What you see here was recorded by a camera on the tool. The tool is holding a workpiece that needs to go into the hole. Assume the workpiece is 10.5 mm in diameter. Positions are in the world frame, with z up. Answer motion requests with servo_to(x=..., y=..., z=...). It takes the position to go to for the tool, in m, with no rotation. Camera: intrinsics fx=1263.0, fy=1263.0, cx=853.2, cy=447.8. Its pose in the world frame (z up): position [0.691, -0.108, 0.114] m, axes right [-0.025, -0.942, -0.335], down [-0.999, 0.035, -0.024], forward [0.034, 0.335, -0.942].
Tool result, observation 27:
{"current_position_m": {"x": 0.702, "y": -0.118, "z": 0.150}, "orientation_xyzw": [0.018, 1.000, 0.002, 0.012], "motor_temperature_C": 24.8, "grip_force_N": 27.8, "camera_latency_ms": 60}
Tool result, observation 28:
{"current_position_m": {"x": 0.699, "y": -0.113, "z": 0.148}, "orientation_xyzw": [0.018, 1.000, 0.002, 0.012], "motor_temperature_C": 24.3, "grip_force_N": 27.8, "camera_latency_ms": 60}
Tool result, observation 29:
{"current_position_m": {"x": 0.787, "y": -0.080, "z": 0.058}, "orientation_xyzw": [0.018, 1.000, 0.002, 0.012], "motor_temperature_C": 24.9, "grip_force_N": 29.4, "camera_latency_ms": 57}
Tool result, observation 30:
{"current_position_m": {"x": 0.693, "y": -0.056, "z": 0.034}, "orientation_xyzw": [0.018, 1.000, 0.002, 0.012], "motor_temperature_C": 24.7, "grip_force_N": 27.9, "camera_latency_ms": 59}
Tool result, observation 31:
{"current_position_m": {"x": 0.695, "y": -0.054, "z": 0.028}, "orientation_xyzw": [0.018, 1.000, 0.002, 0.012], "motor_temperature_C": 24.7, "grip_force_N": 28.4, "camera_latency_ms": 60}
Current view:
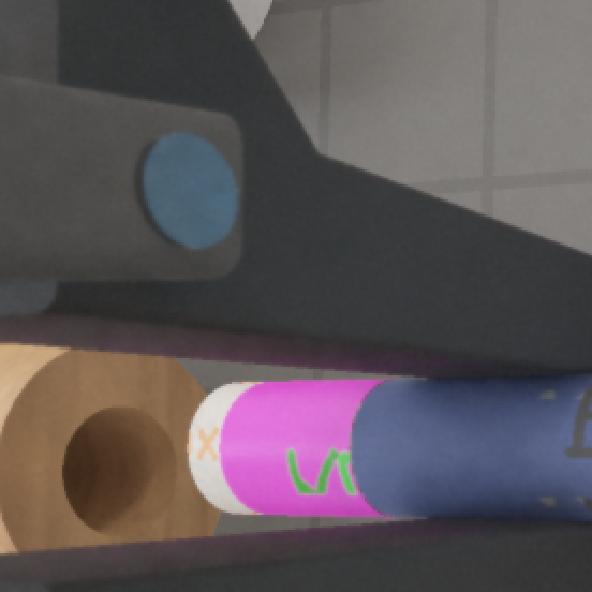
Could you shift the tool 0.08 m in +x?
servo_to(x=0.775, y=-0.054, z=0.028)

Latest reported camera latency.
60 ms

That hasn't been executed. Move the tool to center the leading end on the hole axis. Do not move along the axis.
servo_to(x=0.693, y=-0.054, z=0.027)
